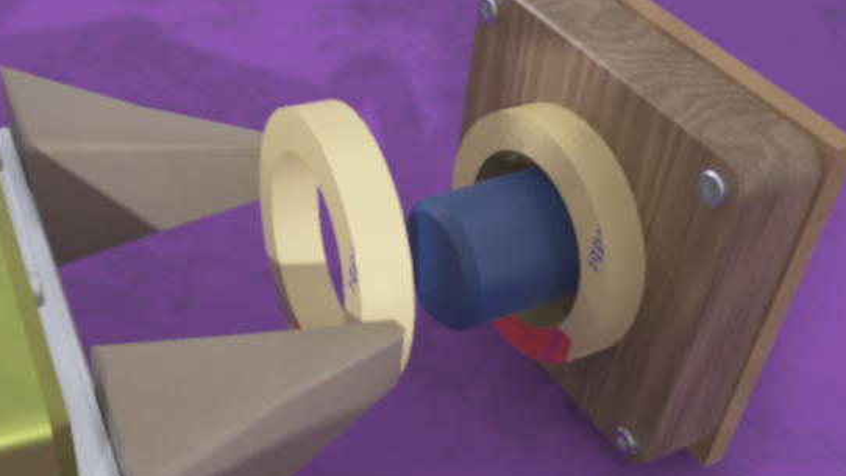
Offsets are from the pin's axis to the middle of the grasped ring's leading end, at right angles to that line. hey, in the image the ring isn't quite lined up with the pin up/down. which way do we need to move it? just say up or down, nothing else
down
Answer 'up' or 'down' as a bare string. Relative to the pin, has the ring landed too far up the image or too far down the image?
up
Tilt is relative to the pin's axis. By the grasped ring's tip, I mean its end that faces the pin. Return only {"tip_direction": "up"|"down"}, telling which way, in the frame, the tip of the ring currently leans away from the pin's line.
{"tip_direction": "down"}
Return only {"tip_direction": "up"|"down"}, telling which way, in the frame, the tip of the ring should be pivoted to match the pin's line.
{"tip_direction": "up"}
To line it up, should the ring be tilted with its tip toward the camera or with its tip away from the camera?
Tilt it 5° with its tip away from the camera.
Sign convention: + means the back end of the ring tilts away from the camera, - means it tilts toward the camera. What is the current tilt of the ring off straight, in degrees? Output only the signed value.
+5
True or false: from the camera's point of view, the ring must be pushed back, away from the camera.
True
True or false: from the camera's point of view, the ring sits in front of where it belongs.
True
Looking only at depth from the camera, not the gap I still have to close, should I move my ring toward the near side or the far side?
Toward the far side.
